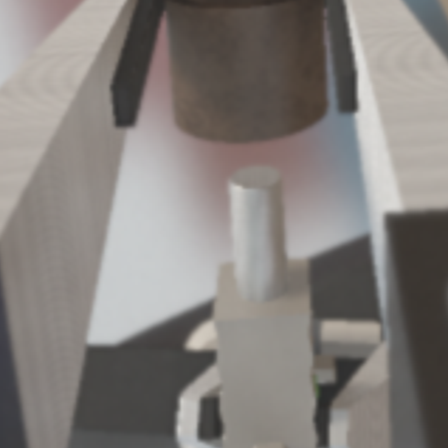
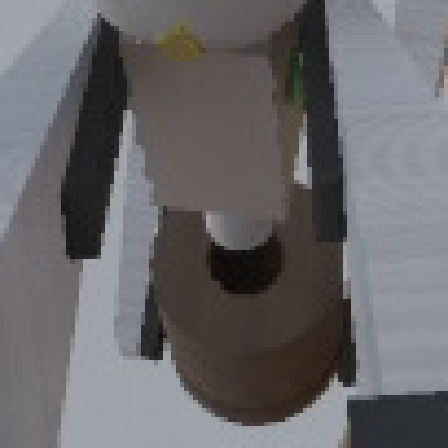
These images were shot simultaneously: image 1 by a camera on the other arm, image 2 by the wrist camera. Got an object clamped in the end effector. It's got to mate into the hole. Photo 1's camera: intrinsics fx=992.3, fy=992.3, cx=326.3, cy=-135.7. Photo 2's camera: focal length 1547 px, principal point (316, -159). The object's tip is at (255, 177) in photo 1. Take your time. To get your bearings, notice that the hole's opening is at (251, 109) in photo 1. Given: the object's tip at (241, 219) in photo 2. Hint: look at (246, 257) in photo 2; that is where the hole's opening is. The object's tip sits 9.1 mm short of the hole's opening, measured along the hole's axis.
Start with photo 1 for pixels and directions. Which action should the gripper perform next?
It's lined up and straight, so slide it straight in.
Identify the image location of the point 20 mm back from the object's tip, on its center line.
(264, 320)
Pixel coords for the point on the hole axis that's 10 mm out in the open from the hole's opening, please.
(256, 183)
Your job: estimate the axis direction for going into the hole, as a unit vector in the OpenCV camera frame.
[-0.05, -0.99, -0.15]
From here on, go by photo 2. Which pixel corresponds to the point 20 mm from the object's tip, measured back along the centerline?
(227, 121)
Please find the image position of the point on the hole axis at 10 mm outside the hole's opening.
(240, 215)
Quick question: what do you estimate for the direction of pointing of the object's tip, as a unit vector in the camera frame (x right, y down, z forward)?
[0.02, 0.62, 0.78]
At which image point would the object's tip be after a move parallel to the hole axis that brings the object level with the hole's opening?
(246, 257)
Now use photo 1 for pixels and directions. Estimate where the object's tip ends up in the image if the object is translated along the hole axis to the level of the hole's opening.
(251, 109)
